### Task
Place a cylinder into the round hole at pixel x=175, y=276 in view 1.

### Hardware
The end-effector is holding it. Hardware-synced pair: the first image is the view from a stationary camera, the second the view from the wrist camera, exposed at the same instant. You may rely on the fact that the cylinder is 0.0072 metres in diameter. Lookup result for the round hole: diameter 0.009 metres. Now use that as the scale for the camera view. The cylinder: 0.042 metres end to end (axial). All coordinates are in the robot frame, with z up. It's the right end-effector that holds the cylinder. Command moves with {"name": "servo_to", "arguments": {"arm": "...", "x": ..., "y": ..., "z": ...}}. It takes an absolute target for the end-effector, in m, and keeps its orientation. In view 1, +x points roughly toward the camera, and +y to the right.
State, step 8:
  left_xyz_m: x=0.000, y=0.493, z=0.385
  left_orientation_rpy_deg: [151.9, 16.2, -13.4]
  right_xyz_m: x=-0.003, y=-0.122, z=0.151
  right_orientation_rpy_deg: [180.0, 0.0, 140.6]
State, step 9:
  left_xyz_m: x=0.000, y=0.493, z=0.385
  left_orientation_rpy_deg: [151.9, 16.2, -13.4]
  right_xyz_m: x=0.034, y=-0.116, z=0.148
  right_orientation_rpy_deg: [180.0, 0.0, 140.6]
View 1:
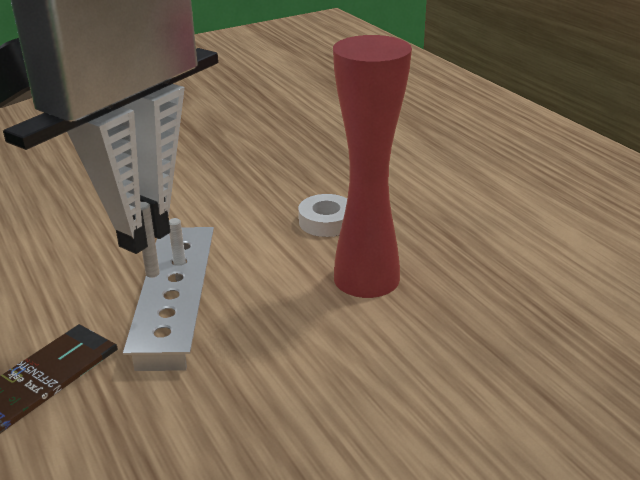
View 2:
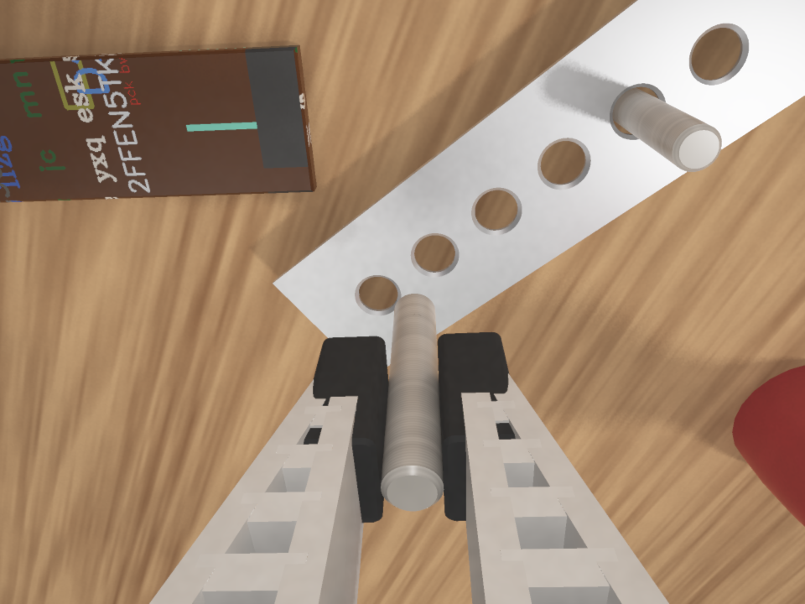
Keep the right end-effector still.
{"name": "servo_to", "arguments": {"arm": "right", "x": 0.034, "y": -0.116, "z": 0.148}}

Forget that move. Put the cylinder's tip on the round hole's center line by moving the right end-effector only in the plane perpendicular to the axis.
{"name": "servo_to", "arguments": {"arm": "right", "x": 0.000, "y": -0.110, "z": 0.148}}
